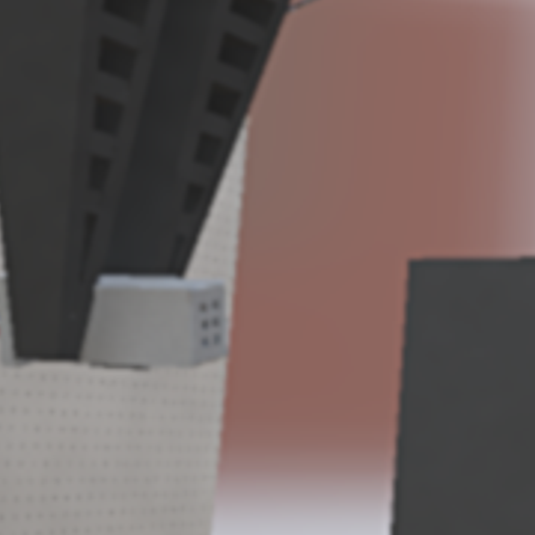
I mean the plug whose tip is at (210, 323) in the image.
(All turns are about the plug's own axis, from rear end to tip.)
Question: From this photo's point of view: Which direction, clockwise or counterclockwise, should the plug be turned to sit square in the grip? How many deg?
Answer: 16° clockwise
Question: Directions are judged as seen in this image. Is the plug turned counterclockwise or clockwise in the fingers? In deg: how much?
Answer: 16° counterclockwise
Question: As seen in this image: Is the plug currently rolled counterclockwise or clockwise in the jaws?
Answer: counterclockwise
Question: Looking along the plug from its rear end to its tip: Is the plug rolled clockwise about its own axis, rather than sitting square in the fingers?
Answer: yes
